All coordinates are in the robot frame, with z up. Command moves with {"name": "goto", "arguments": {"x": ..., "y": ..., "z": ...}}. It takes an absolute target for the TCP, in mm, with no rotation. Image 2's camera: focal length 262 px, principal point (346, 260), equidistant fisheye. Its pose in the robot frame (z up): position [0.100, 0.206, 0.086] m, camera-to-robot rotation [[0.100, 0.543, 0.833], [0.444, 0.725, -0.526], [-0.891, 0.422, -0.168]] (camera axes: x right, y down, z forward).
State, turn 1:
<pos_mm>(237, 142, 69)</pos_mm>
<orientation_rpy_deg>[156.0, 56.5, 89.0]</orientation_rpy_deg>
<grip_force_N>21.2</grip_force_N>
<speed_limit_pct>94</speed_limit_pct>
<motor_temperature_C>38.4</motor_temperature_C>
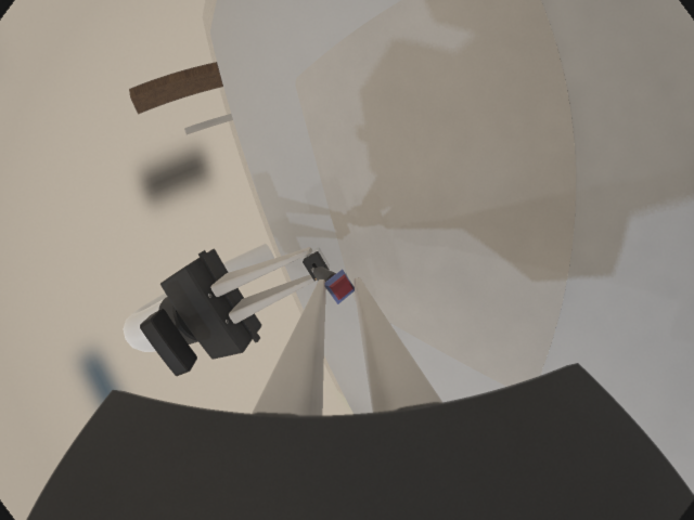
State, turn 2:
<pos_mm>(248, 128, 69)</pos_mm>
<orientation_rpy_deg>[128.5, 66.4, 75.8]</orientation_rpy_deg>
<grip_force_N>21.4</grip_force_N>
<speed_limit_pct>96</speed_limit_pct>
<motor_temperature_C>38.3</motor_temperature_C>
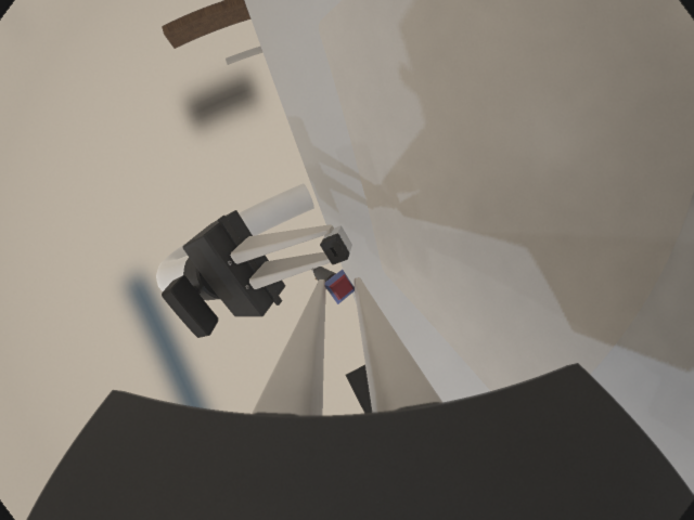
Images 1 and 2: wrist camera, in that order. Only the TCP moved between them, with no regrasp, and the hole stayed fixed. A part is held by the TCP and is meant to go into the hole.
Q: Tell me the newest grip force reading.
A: 21.4 N

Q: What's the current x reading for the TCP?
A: 248
